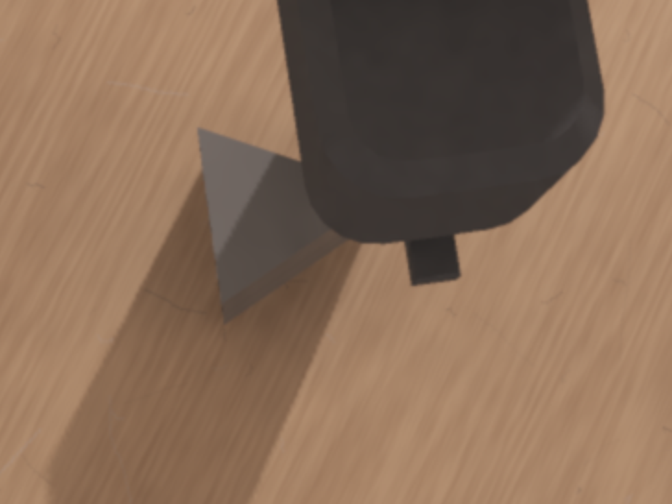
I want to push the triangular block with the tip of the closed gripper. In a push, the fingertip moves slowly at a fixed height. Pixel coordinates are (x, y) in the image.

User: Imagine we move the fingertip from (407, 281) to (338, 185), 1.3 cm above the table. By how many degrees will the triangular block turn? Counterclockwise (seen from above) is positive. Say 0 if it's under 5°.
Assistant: 38
